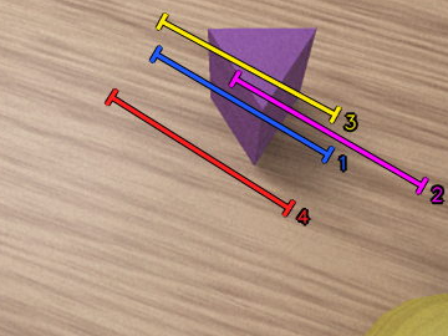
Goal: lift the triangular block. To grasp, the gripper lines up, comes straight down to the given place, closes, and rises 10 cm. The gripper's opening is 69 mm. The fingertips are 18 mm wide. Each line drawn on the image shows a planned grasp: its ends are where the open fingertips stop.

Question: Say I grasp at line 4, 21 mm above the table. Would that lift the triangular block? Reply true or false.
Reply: false
